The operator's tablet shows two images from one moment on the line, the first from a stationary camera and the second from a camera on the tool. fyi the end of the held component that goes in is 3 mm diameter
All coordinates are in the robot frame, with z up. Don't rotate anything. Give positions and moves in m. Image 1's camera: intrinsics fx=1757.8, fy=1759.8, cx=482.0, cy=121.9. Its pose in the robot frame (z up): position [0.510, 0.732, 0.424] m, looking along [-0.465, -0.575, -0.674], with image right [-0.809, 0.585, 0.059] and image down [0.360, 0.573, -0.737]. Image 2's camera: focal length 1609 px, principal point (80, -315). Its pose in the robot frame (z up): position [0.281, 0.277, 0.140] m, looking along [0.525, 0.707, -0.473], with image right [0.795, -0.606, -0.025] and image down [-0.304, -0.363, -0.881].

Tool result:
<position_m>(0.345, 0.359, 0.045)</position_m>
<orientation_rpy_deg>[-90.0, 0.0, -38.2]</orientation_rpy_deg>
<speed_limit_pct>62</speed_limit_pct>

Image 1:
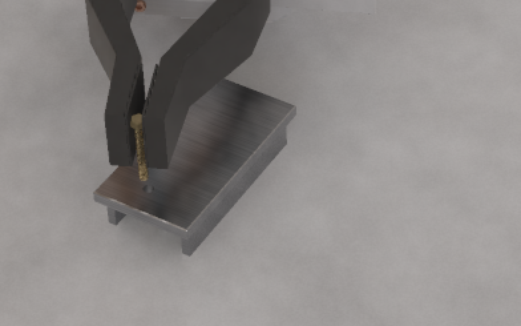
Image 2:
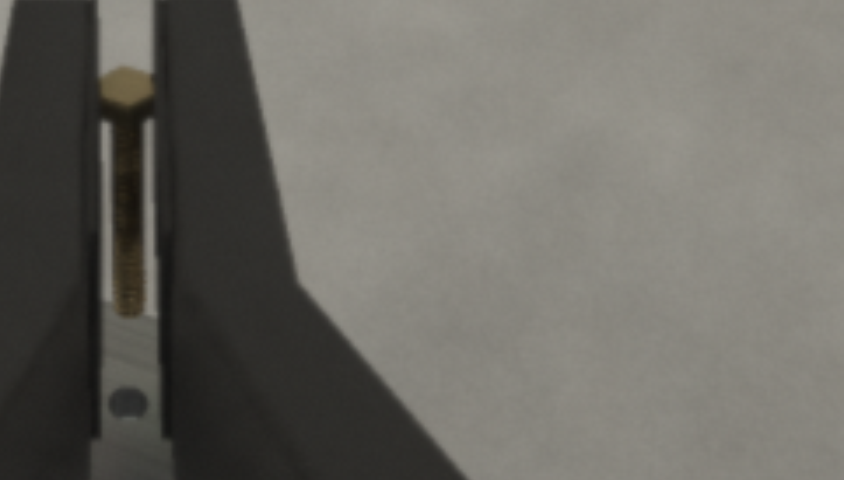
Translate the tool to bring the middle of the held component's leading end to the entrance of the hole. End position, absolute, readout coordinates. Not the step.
(0.343, 0.356, 0.037)

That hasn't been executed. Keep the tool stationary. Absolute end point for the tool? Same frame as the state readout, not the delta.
(0.345, 0.359, 0.045)
